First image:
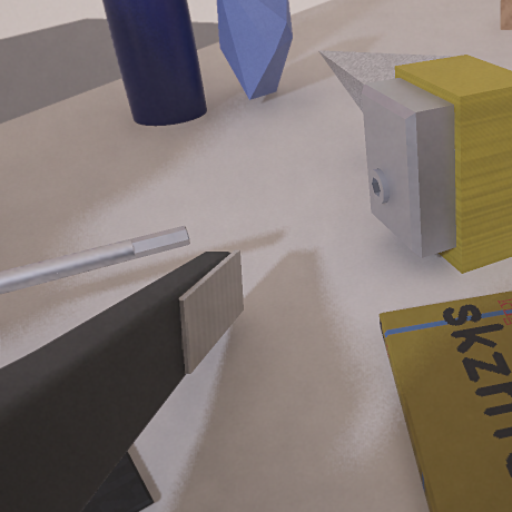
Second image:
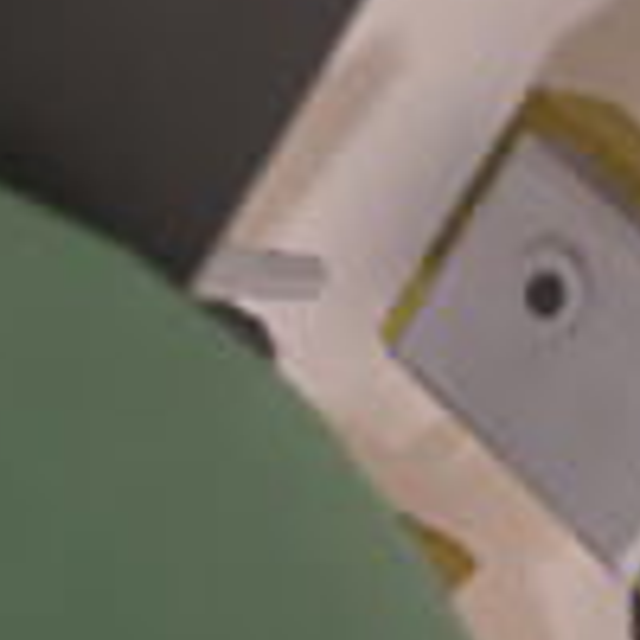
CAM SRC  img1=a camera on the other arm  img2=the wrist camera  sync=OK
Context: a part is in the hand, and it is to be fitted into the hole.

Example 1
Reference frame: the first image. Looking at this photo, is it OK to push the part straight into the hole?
Yes. It's lined up and straight, so slide it straight in.

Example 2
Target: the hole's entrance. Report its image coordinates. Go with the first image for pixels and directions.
x=376, y=187

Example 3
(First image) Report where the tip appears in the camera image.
x=187, y=234

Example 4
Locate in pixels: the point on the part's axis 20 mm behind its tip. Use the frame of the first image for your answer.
x=74, y=263

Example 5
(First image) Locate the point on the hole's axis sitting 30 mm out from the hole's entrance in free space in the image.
x=242, y=220

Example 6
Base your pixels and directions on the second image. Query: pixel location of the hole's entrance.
x=545, y=294

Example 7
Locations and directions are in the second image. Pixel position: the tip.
x=308, y=277

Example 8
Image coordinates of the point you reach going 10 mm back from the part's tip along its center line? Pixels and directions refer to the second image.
x=234, y=272

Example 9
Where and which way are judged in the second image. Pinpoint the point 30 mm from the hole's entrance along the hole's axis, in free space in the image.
x=379, y=285

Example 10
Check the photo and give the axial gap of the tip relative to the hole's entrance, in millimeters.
40.7 mm

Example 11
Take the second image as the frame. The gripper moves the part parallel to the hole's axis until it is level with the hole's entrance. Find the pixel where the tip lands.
x=545, y=291

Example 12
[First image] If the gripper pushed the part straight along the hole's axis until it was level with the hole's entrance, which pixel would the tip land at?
x=375, y=187
